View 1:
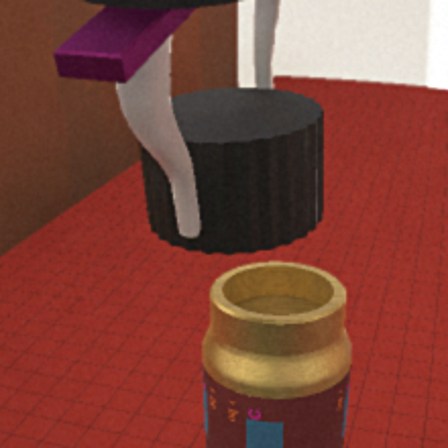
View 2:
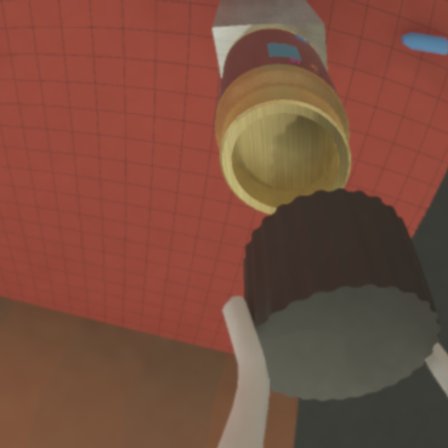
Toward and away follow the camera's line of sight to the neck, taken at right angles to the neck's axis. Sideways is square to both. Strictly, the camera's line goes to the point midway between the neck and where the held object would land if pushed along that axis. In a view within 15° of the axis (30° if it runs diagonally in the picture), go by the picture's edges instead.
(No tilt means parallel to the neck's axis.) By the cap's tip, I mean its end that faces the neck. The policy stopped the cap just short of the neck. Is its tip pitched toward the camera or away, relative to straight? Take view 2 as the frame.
Its tip is pitched toward the camera.

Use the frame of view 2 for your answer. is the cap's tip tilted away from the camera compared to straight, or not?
no

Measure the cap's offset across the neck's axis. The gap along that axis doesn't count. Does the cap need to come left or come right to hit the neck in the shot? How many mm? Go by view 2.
Left, 10.6 mm

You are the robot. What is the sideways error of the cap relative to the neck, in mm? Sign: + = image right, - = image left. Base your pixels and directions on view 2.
+10.6 mm

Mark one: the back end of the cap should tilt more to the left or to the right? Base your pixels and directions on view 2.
left

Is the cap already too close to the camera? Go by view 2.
No
